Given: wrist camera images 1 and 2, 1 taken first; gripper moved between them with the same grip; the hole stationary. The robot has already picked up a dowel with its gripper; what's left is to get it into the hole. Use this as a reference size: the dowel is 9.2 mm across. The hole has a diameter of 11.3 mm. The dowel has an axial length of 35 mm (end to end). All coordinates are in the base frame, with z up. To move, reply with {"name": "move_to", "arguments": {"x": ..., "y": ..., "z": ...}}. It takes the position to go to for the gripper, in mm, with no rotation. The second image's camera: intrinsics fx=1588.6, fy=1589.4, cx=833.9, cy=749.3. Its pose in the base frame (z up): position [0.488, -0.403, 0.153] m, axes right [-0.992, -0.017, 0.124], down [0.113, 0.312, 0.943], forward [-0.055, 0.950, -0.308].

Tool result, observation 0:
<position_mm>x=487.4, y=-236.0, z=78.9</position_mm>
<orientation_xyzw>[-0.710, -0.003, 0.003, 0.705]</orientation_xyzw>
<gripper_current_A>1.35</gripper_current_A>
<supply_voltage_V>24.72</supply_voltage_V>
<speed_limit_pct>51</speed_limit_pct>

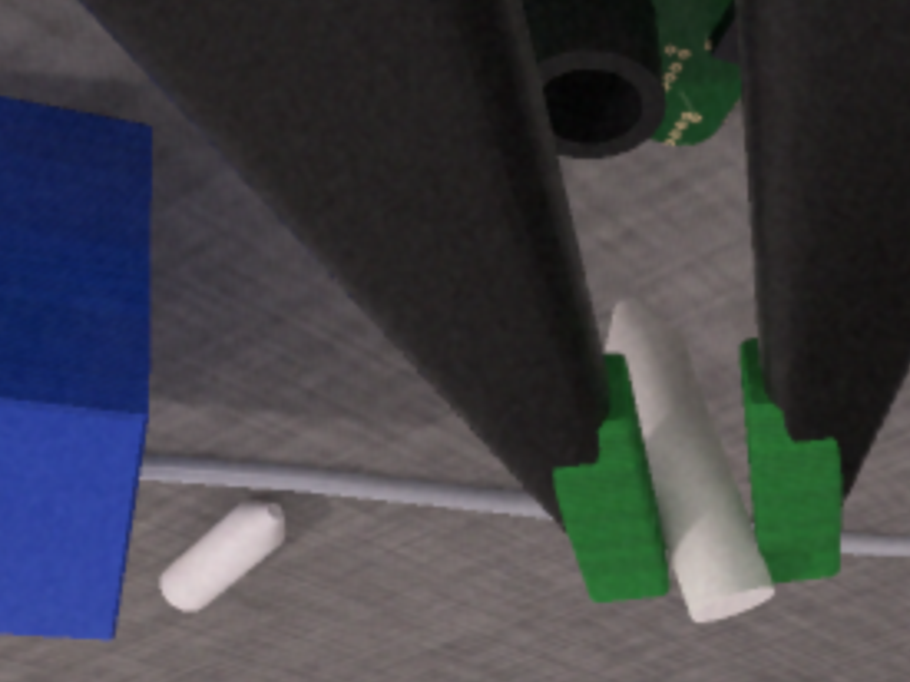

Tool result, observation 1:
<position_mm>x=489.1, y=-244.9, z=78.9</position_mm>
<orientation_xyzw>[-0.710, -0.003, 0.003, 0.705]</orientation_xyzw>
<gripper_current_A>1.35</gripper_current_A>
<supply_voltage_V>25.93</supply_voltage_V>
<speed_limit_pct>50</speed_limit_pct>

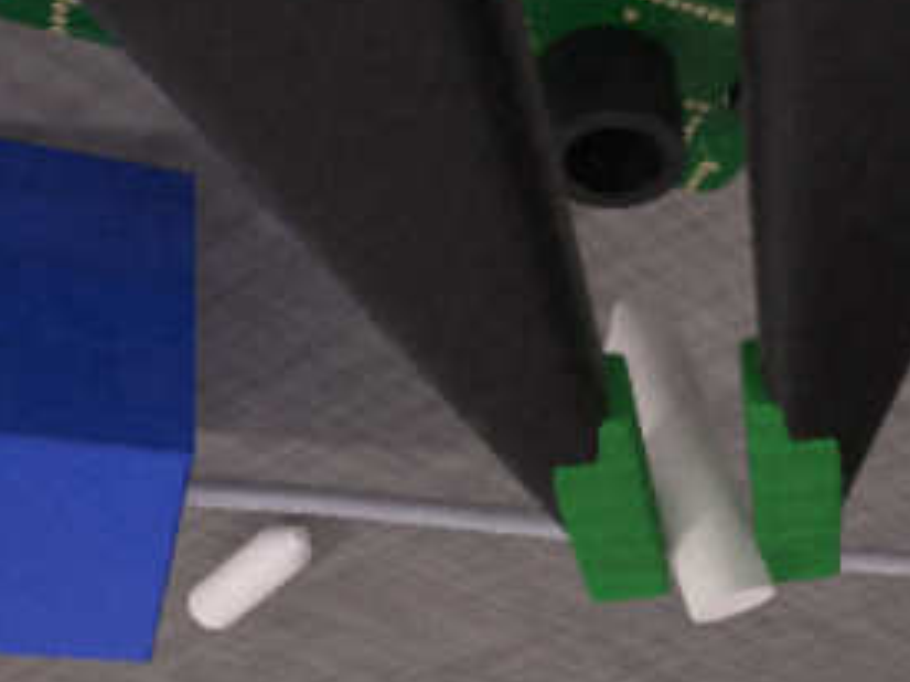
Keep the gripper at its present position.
{"name": "move_to", "arguments": {"x": 489.1, "y": -244.9, "z": 78.9}}
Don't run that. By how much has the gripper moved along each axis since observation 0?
x=1.7, y=-8.9, z=0.0
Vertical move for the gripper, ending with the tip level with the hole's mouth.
{"name": "move_to", "arguments": {"x": 489.1, "y": -244.9, "z": 60.3}}
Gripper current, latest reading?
1.35 A
